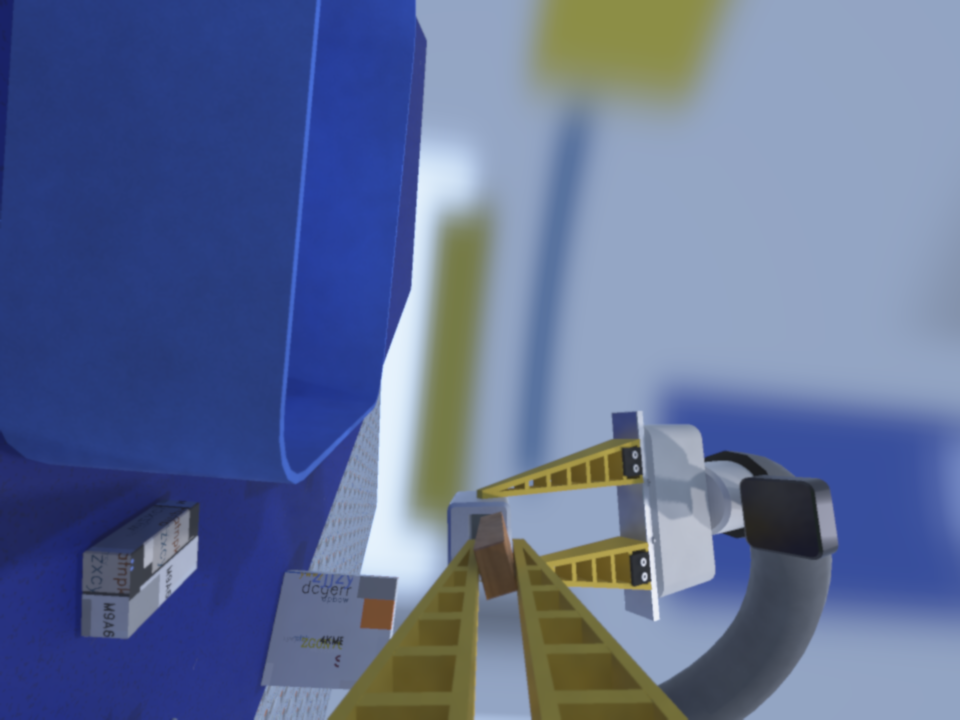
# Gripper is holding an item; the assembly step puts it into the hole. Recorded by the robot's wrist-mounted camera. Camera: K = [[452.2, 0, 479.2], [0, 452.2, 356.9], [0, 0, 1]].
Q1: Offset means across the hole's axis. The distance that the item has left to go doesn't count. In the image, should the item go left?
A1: Yes

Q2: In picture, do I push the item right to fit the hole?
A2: No

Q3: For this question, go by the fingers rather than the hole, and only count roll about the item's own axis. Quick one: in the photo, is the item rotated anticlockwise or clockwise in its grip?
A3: It's rotated anticlockwise in its grip.

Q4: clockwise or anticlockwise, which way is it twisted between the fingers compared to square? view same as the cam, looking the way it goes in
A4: anticlockwise

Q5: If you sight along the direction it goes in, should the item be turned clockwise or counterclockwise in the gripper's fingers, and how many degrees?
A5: Clockwise, 15 degrees

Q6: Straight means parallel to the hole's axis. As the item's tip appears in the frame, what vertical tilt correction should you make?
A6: Tip tilted up

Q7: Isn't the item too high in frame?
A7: Yes

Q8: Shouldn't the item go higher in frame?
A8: No

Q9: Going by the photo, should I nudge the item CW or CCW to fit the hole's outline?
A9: Nudge it 15° CW.
